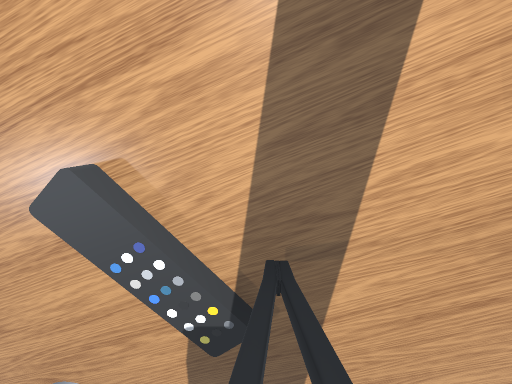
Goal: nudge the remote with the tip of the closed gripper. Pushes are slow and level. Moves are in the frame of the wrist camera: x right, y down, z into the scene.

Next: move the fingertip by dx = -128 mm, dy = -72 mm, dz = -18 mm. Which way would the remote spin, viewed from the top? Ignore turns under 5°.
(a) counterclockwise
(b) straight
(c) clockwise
b
